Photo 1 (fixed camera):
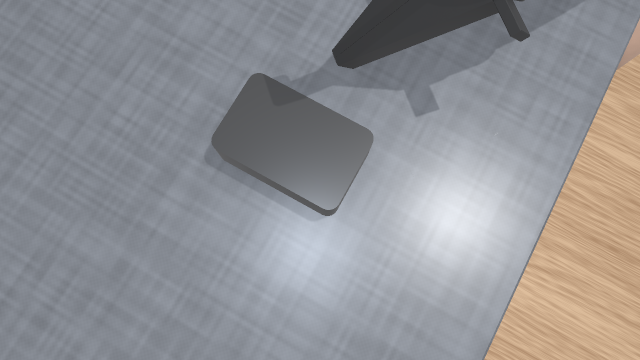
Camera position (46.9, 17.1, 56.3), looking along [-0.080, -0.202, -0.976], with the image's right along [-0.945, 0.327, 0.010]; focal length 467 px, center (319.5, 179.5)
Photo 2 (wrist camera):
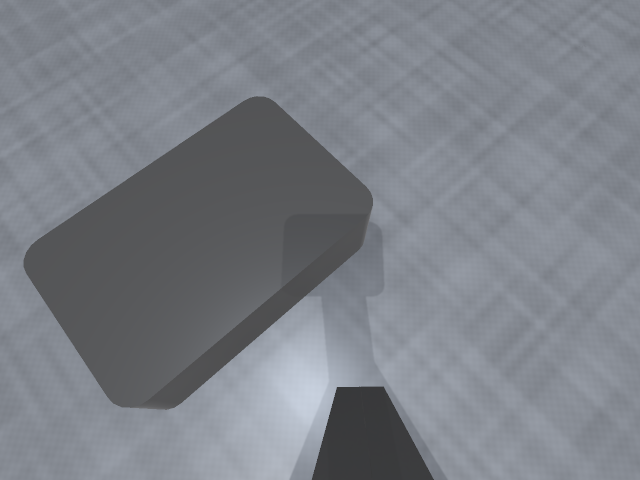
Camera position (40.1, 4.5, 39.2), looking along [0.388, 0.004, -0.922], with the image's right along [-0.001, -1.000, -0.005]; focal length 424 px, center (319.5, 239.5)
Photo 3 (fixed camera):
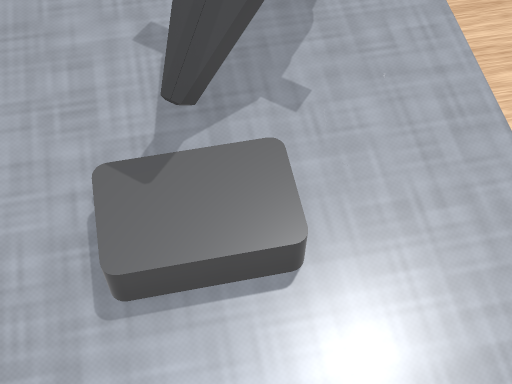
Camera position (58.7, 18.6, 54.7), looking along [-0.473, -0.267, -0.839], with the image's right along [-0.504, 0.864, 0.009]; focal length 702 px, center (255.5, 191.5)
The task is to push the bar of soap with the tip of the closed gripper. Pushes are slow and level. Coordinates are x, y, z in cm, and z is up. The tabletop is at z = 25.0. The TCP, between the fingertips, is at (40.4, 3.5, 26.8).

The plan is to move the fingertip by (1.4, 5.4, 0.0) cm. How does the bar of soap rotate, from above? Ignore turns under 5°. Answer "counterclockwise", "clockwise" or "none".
clockwise
